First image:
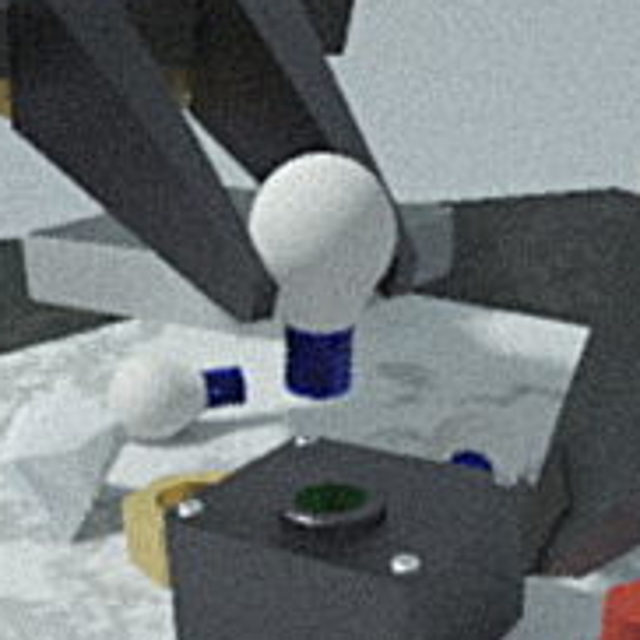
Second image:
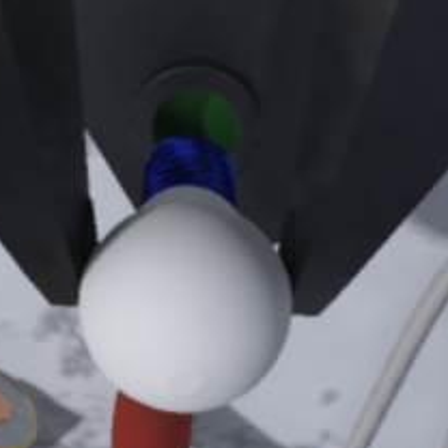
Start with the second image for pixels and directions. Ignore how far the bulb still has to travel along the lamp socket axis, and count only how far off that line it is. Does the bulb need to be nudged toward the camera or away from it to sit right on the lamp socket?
Away from it
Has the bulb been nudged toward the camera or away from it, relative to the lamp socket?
Toward it
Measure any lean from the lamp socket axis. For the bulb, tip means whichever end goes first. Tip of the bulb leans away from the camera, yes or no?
No
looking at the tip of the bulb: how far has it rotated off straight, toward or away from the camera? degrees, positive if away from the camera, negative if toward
-6°
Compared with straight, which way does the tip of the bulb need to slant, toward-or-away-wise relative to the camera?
Away from the camera
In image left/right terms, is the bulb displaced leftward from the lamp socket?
Yes
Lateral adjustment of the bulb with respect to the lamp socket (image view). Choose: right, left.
Right
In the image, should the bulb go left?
No
